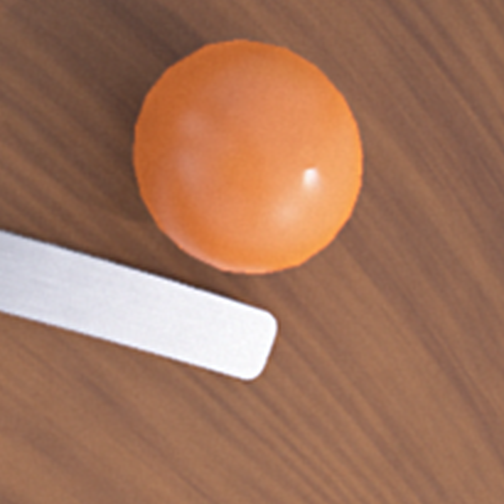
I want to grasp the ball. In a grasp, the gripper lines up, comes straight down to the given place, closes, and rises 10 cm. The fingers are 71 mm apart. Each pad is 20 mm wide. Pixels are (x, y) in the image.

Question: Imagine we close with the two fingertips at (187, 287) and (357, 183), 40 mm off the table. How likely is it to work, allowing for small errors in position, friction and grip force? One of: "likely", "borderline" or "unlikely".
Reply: borderline
